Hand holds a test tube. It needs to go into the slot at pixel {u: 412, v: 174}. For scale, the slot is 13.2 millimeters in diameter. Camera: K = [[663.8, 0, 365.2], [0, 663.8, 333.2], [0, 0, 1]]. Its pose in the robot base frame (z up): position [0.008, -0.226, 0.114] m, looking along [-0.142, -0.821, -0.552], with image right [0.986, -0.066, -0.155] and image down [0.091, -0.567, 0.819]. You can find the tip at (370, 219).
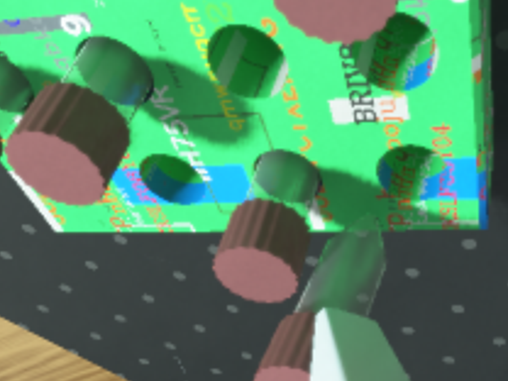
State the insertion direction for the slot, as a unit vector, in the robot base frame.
[0.00, 0.00, -1.00]
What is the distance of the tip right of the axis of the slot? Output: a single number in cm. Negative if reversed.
-0.60
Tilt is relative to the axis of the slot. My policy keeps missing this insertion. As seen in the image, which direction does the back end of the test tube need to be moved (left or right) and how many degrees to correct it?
Right, 7.0 degrees
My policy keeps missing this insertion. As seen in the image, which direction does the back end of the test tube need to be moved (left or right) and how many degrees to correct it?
Right, 7.0 degrees
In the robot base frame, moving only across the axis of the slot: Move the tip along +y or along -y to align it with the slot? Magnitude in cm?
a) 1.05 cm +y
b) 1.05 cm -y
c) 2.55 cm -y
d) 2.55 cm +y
a
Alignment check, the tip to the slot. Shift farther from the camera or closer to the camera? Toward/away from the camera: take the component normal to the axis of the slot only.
Closer
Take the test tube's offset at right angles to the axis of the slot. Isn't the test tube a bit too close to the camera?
No
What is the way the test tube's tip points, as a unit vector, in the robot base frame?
[0.10, -0.11, -0.99]
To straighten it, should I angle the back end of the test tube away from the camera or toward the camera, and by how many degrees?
Away from the camera, 5.3 degrees
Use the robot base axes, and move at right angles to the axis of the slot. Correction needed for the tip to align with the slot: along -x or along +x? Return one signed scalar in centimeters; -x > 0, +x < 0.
-0.79
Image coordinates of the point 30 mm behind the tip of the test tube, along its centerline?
(323, 335)
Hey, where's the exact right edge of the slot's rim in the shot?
(448, 181)
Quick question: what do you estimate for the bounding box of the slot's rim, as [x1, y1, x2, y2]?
[376, 144, 449, 201]
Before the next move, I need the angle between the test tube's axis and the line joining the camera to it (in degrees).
42.2 degrees
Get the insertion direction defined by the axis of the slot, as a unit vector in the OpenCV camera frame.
[0.16, -0.82, 0.55]
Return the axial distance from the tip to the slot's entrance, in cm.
0.17 cm
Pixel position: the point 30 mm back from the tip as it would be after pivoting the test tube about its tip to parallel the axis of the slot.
(343, 350)
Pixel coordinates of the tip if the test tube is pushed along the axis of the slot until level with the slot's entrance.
(371, 213)
